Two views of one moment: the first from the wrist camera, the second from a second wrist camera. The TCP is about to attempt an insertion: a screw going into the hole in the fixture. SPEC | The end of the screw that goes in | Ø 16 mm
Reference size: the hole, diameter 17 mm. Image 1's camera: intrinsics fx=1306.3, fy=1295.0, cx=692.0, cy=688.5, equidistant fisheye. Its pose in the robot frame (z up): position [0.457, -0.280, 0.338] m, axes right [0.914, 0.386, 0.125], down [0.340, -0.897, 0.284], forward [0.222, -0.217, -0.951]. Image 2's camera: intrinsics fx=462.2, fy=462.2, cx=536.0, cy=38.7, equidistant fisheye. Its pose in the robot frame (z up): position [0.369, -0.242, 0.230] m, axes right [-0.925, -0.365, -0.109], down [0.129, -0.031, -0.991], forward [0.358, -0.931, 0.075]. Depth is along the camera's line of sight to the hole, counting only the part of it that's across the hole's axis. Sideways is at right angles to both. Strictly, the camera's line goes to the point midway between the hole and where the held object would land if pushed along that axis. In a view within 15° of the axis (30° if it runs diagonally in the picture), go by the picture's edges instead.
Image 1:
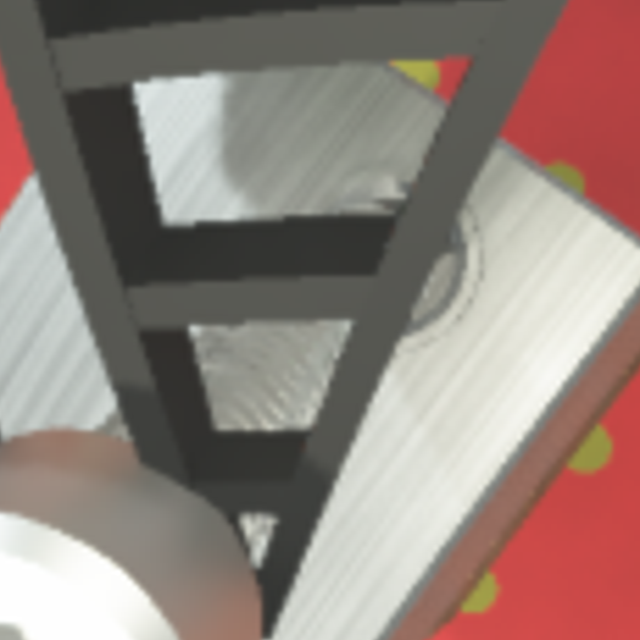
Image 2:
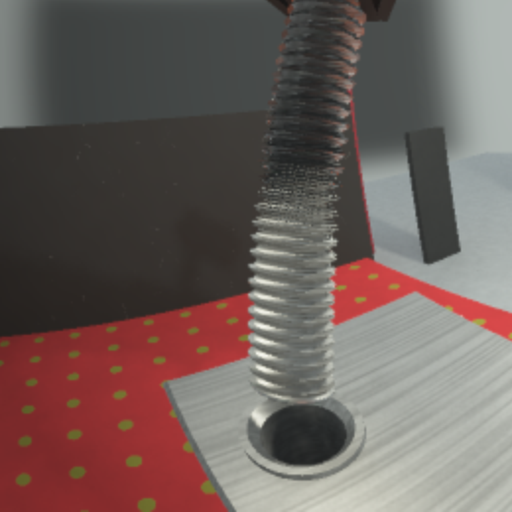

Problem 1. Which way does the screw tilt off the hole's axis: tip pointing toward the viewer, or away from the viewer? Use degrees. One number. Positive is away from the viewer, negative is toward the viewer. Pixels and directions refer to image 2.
-18
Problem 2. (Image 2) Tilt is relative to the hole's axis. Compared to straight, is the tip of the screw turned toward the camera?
Yes
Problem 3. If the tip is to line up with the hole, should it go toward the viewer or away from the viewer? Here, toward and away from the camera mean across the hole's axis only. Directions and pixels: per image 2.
toward
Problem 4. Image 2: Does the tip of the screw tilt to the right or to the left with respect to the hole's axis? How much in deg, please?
left, 15°
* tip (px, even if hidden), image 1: (369, 264)
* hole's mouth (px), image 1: (385, 259)
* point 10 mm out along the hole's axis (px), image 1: (367, 249)
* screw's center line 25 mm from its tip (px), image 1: (309, 330)
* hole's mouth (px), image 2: (300, 426)
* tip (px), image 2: (292, 388)
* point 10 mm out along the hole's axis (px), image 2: (287, 390)
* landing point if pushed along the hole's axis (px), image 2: (303, 420)
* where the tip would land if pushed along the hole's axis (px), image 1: (385, 273)
